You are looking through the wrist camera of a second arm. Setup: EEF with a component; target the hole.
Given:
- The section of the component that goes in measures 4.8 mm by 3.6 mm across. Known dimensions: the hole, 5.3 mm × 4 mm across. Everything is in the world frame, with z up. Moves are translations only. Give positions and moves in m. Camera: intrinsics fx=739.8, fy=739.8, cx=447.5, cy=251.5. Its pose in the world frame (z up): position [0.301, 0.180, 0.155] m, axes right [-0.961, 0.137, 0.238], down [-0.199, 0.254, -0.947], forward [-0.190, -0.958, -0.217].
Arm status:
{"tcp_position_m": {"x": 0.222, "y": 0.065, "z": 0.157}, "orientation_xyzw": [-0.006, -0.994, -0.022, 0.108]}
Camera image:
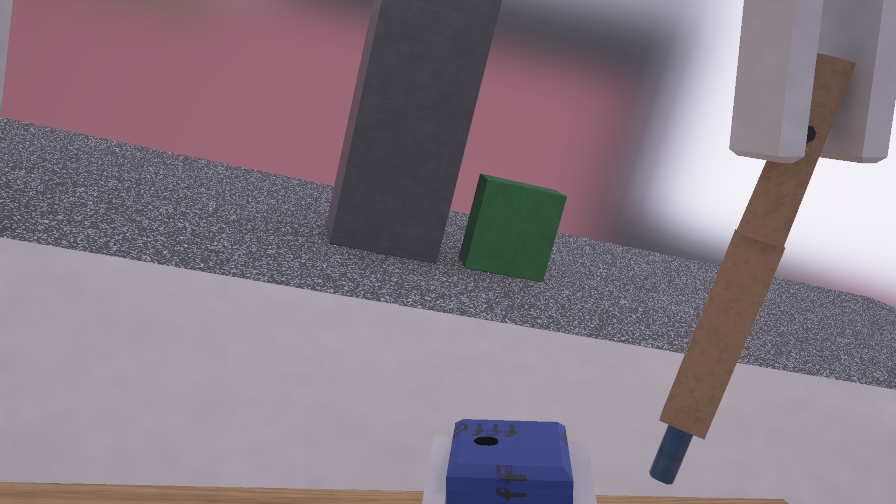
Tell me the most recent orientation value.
[-0.006, -0.994, -0.022, 0.108]

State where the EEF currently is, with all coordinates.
{"x": 0.222, "y": 0.065, "z": 0.157}

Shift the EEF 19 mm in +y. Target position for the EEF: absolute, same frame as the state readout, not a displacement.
{"x": 0.222, "y": 0.084, "z": 0.157}
